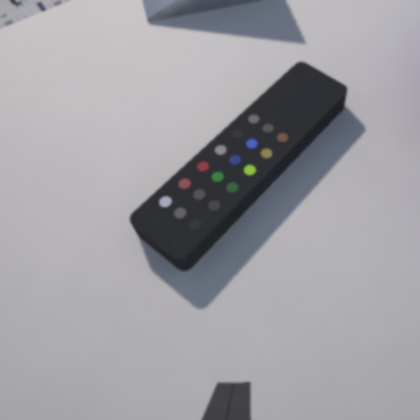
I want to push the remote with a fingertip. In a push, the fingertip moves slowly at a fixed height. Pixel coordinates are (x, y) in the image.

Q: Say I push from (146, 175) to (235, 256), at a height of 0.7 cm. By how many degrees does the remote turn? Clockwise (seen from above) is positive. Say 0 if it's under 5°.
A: -37
